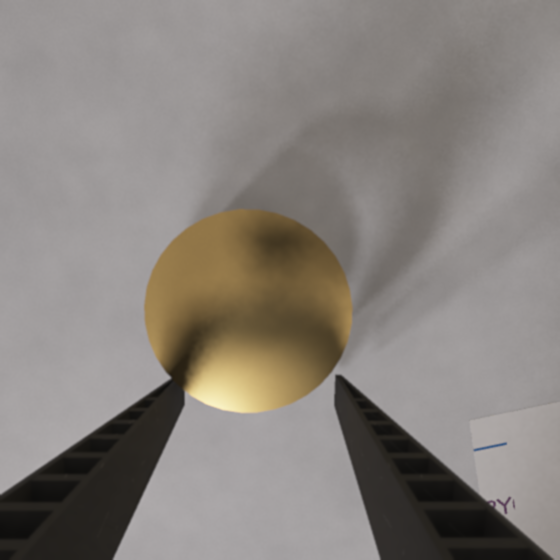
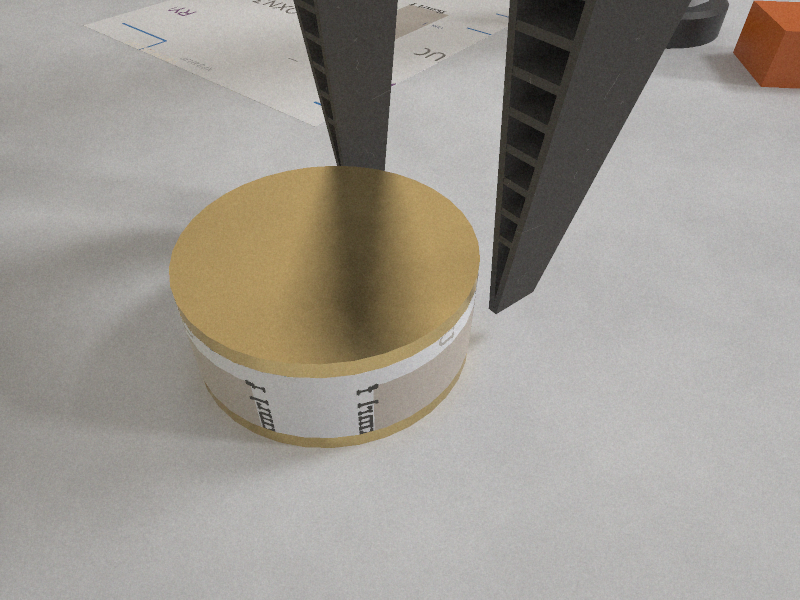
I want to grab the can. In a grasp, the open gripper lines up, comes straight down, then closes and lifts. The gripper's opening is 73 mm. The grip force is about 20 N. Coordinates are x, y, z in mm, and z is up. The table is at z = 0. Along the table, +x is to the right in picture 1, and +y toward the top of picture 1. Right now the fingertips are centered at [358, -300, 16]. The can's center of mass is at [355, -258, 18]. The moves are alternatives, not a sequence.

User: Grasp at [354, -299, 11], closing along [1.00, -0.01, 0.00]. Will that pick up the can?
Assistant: No.

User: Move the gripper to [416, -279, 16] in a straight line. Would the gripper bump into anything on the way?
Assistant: Yes

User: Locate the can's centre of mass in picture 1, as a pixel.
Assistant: [252, 306]

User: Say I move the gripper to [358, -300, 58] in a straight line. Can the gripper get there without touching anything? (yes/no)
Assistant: yes

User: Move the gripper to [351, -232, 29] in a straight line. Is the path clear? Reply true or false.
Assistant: false
